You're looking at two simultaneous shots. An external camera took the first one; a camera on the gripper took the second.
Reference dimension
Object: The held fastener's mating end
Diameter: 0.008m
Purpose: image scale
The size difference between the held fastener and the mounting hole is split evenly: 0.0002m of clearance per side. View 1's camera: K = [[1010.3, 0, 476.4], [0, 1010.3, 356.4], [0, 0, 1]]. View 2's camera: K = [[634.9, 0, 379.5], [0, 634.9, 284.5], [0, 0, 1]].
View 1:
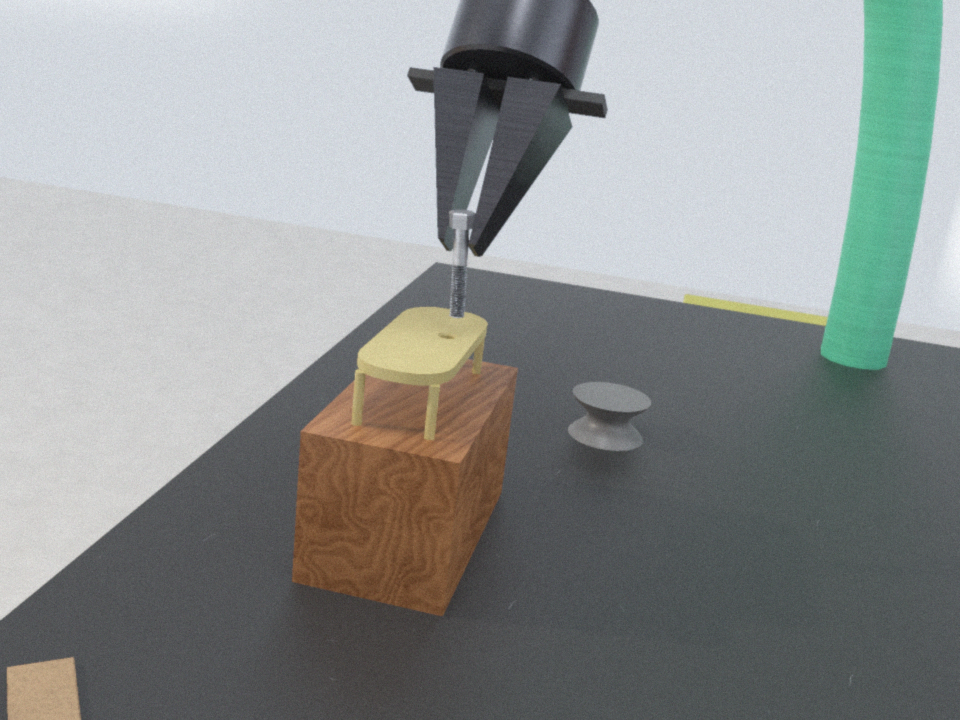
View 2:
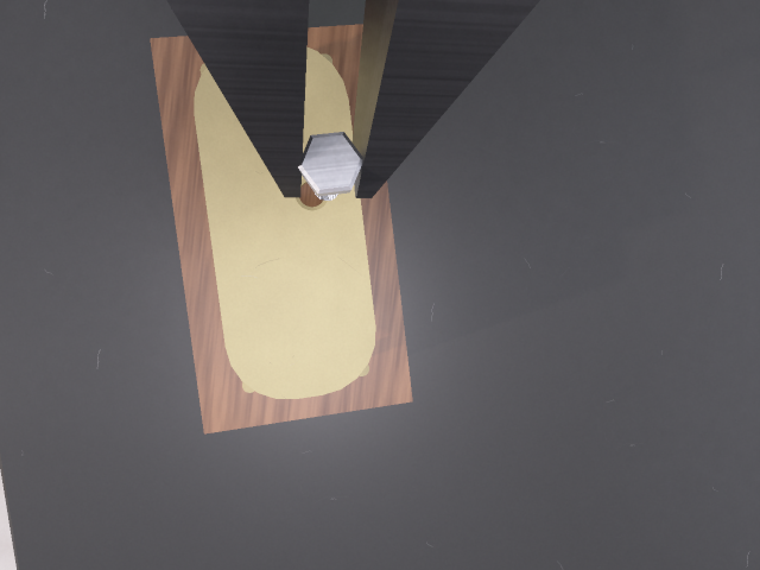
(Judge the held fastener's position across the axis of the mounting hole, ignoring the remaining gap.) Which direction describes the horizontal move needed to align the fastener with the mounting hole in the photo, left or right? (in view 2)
Left
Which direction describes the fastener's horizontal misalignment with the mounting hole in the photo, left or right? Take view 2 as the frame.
Right
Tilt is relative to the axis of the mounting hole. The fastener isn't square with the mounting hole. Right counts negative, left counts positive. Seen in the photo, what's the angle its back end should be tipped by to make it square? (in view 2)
-3°
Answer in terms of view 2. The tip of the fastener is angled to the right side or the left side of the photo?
It is angled to the right side.
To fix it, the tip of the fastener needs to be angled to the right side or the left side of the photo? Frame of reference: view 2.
It needs to be angled to the left side.
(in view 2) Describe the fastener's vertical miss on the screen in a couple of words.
Too far up
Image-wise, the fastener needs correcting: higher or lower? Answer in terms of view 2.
Lower
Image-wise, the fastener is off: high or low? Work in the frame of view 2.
High
